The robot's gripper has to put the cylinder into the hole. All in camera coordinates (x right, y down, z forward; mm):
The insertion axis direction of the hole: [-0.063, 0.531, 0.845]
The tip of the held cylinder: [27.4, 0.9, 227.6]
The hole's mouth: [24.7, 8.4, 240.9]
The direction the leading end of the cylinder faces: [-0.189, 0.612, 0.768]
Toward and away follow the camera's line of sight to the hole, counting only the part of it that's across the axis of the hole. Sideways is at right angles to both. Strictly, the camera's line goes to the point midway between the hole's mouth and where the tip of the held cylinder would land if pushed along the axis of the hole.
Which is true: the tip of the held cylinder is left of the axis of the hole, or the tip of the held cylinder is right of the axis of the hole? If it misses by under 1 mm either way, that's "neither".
right

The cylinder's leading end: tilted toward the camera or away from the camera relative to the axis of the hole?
toward

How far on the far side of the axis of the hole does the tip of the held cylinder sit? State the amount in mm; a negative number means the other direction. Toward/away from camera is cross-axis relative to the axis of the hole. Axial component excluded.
-0.1

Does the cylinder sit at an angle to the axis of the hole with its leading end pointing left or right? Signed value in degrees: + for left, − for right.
5
